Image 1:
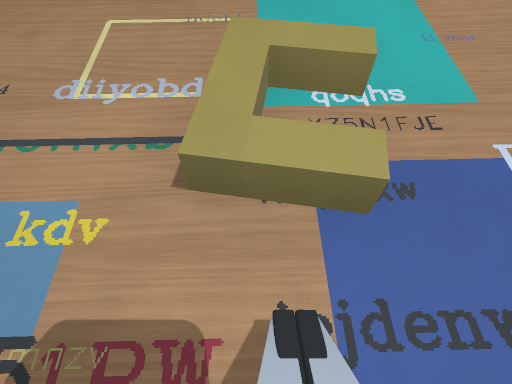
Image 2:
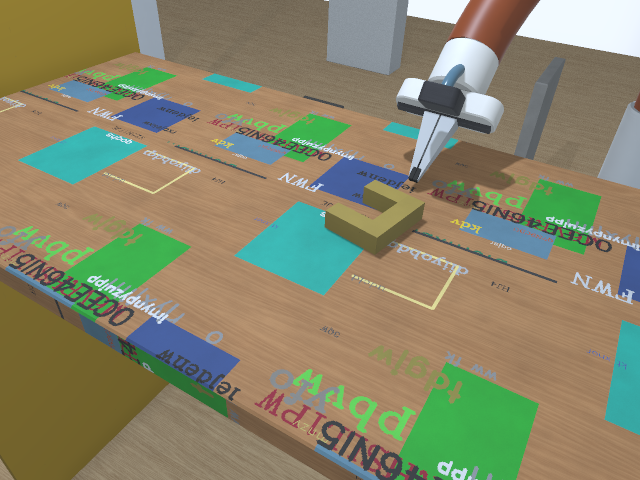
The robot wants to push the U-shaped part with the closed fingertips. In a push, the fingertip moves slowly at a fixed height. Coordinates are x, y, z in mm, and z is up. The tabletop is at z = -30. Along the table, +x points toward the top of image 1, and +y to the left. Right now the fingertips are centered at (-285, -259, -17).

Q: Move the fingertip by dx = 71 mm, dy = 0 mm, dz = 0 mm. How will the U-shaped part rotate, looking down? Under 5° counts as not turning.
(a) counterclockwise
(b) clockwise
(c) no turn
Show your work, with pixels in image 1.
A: The push goes from (293, 321) to (281, 132).
In image 1, it goes mostly up.
The center of mass is at (277, 100).
The push's line passes through the center of mass.
Pushing up, through the center of mass, slides it with almost no turn.
Answer: c

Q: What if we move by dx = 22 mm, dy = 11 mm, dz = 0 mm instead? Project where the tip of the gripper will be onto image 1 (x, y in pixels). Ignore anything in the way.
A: (255, 245)

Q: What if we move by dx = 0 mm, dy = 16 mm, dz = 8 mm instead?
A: (232, 315)

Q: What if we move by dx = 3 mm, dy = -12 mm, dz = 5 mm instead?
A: (338, 303)
